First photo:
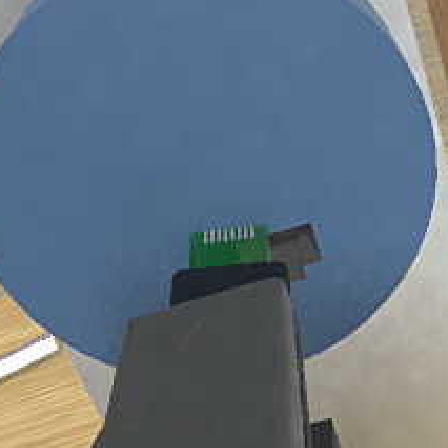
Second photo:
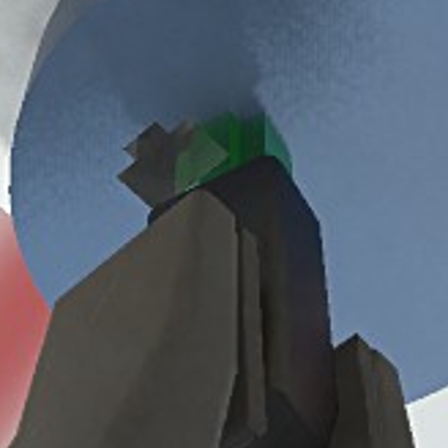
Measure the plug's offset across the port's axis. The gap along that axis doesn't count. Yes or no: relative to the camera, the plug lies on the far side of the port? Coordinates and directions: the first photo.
No

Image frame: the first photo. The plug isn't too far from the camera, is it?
No, it isn't.

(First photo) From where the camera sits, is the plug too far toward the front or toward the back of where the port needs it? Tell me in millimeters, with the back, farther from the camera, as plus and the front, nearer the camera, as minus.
-1.8 mm

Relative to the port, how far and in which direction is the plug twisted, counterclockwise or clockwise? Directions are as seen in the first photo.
It's twisted 13° clockwise.

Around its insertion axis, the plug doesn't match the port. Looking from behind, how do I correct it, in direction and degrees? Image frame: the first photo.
Counter-clockwise by 13°

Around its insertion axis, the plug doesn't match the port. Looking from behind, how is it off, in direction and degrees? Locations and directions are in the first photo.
Clockwise by 13°

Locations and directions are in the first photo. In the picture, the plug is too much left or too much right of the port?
Too much left

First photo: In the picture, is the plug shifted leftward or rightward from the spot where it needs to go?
It's shifted leftward.

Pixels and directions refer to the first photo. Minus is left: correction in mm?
7.3 mm
